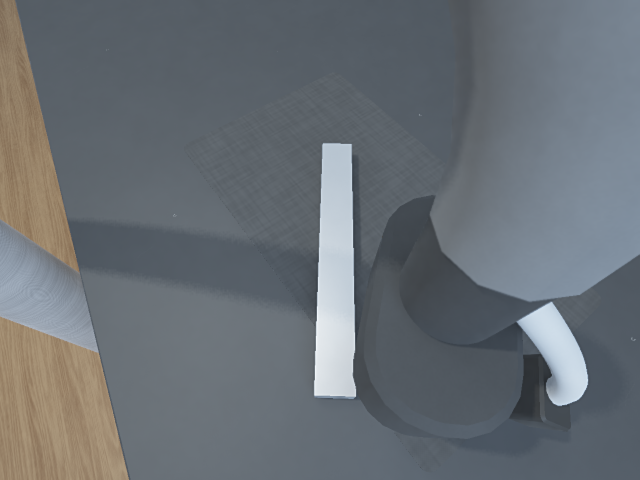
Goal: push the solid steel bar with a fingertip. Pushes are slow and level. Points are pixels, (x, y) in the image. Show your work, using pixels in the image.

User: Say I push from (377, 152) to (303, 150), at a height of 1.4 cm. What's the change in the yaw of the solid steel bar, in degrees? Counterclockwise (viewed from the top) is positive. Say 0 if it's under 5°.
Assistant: Center of mass: (335, 251)
Looking along the push, its line passes 12.5 cm right of the center of mass.
Pushing on the right turns it counterclockwise.
Answer: 20
